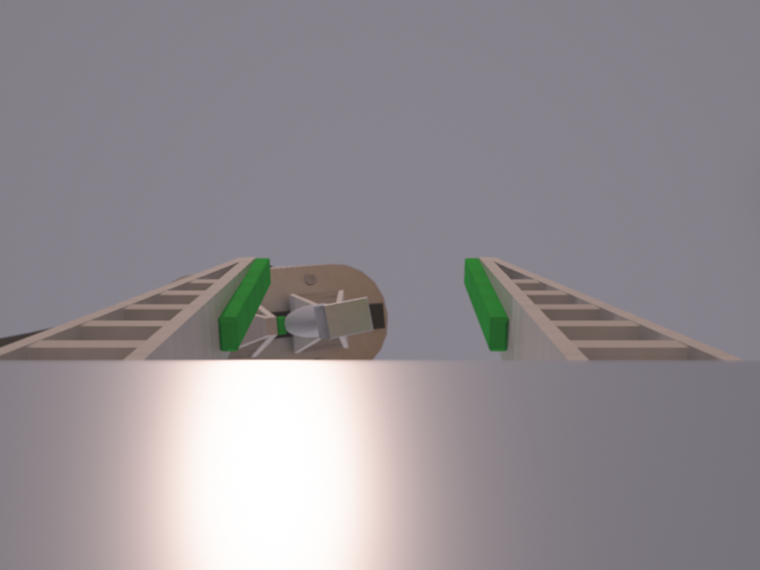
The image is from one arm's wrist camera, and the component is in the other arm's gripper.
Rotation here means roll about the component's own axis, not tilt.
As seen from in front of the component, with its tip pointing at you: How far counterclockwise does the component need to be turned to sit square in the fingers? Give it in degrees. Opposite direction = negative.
-6
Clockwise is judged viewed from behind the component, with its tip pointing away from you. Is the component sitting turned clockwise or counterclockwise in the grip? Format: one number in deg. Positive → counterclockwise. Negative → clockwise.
-6
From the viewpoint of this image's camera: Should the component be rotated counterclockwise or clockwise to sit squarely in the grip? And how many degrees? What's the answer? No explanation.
Clockwise, 6°
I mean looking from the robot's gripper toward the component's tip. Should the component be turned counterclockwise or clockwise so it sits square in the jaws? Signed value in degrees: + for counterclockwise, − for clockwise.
6
